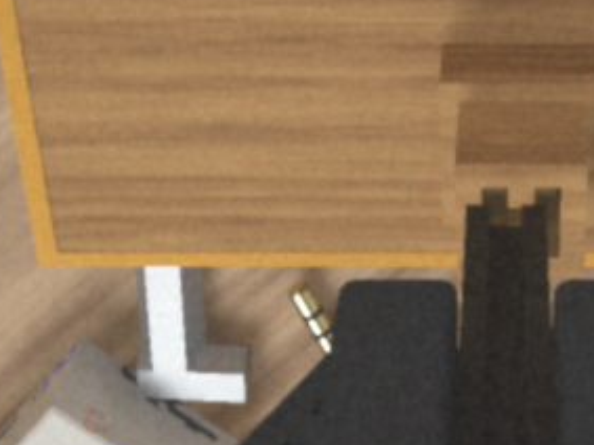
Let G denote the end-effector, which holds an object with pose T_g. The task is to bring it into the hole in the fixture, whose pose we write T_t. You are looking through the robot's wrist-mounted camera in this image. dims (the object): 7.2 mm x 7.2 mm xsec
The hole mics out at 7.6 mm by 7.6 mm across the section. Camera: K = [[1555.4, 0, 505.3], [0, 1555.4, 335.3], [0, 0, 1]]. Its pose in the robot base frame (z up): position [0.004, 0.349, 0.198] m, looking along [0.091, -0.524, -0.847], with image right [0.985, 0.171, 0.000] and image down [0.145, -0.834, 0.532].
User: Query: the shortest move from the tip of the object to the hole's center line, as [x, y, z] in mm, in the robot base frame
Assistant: [1.9, -2.5, 0.0]

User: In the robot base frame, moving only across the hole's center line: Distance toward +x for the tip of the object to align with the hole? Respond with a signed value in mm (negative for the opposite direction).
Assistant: 1.9

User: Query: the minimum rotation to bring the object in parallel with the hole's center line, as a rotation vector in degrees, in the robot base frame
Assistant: [0, 0, 0]

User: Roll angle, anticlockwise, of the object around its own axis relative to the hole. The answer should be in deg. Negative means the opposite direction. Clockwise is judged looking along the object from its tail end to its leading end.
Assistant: 0

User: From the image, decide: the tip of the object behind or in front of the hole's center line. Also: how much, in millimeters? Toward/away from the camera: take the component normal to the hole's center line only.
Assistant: In front, 2.8 mm

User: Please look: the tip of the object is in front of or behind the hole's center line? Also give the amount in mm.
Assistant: In front, 2.8 mm

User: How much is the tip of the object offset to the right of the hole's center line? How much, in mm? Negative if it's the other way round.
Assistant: -1.5

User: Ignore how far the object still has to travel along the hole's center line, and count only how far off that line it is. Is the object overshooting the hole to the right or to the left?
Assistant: left
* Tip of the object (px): (505, 236)
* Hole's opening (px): (521, 223)
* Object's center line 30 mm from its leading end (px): (505, 427)
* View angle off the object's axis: 29°
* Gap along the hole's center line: 7.8 mm
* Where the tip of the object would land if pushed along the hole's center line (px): (505, 197)
